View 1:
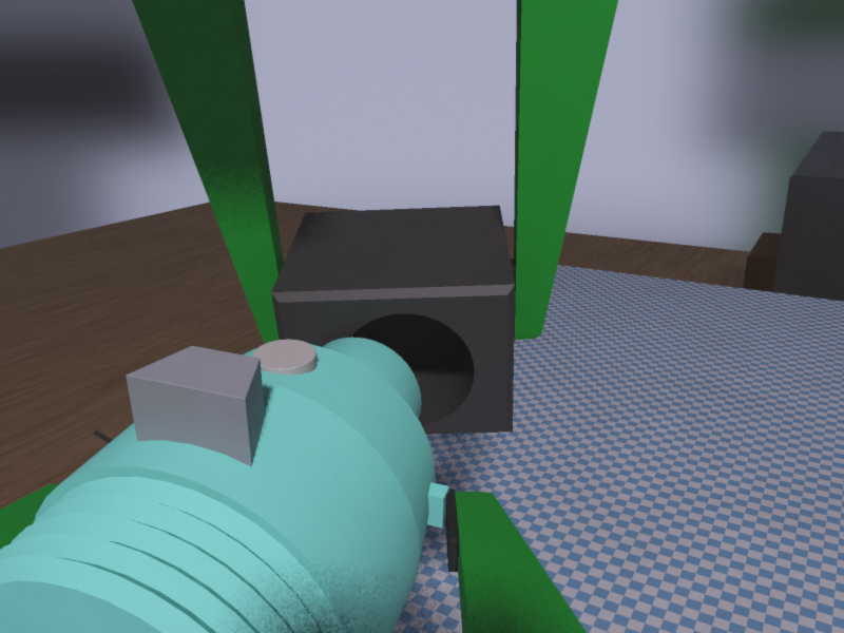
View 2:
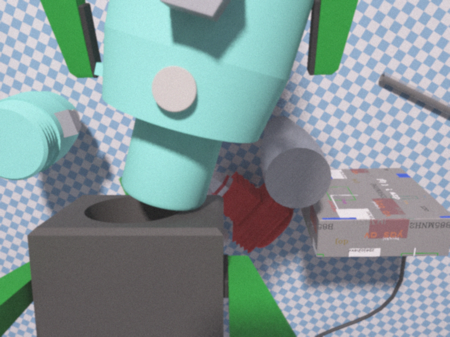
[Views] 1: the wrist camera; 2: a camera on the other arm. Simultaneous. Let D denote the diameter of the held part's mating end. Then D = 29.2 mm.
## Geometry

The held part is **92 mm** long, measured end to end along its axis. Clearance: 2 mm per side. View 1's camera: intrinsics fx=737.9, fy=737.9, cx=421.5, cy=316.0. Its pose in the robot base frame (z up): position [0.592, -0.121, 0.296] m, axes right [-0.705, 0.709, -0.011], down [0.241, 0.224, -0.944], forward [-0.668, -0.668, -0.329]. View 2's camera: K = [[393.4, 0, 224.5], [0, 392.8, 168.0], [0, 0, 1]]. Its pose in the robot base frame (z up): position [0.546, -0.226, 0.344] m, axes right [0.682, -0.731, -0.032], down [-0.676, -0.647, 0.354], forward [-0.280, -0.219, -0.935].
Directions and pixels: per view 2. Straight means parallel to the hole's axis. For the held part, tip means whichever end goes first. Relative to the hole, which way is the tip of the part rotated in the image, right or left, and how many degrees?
Left, 15 degrees

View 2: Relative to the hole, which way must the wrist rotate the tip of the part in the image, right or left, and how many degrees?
Right, 15 degrees

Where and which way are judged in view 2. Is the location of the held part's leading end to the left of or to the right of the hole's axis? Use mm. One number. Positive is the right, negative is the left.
10

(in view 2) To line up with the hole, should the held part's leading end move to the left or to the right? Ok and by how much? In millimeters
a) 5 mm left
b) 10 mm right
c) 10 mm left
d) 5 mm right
c

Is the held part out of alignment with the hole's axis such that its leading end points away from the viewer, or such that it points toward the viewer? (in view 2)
Away
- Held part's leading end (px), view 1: [365, 389]
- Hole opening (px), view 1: [406, 372]
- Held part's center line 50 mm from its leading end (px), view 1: [263, 525]
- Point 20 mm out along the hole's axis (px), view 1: [402, 423]
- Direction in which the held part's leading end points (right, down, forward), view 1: [0.30, -0.41, 0.86]
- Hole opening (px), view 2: [135, 208]
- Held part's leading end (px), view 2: [163, 192]
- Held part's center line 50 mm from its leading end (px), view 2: [201, 46]
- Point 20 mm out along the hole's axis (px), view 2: [132, 150]
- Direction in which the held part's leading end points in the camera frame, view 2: [-0.28, 0.93, 0.26]
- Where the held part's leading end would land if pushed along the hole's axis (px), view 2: [163, 207]
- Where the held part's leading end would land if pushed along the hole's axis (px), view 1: [367, 377]

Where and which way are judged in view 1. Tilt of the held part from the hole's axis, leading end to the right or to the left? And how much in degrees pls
Right, 17°
